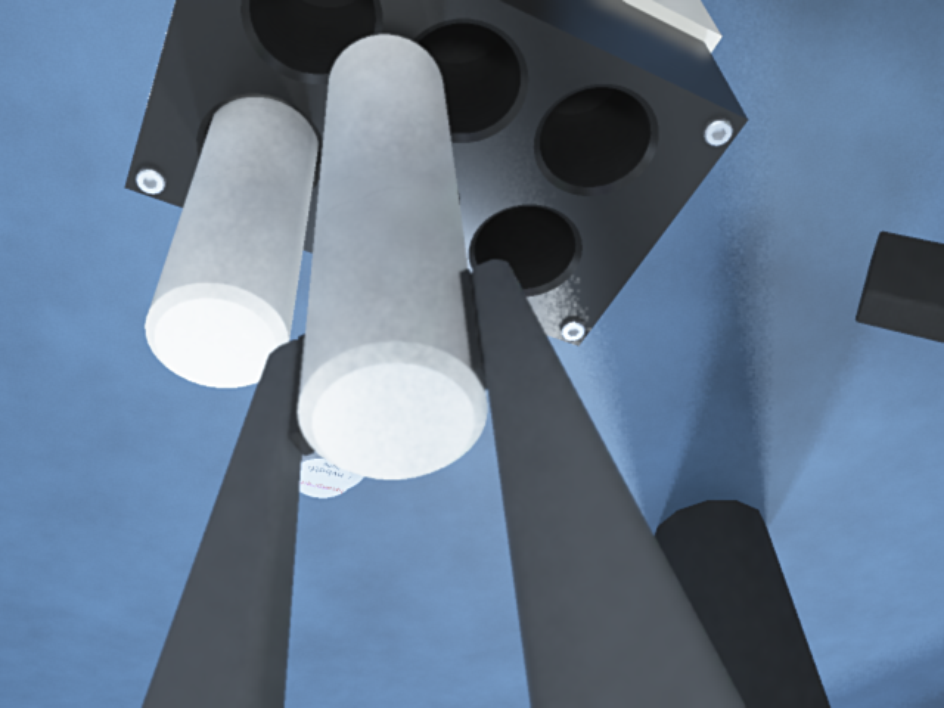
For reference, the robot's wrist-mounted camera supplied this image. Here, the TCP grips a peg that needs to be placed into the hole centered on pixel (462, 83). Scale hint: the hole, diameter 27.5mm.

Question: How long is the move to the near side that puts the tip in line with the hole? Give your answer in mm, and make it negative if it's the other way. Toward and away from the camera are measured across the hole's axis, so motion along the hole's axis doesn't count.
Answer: -0.1

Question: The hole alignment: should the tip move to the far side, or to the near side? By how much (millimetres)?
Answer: Far side, 0.1 mm

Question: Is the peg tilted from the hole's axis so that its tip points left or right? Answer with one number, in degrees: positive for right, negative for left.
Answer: -2

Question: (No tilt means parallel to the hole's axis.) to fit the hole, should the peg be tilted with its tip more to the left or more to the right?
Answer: right

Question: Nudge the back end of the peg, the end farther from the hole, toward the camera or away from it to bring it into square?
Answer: Away from it

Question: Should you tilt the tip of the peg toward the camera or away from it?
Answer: toward

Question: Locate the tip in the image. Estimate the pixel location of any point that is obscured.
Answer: (386, 87)

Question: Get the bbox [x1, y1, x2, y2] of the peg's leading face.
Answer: [337, 40, 434, 132]

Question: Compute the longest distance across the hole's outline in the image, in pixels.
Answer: 118 px

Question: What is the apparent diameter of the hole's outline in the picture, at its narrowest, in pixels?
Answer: 110 px

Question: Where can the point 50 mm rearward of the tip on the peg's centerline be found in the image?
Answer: (388, 199)

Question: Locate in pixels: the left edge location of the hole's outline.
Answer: (403, 84)

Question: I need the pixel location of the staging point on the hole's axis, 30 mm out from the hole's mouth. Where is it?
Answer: (468, 150)

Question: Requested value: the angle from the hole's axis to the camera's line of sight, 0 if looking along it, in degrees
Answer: 26 degrees

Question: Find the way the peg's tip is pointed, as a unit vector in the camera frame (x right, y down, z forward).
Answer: [-0.08, -0.64, 0.76]

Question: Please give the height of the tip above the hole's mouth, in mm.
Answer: 1.7 mm

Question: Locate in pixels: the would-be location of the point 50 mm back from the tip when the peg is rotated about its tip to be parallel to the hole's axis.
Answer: (380, 209)

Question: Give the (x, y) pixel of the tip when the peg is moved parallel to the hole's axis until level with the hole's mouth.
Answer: (386, 84)

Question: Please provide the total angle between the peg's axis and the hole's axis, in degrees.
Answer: 3 degrees
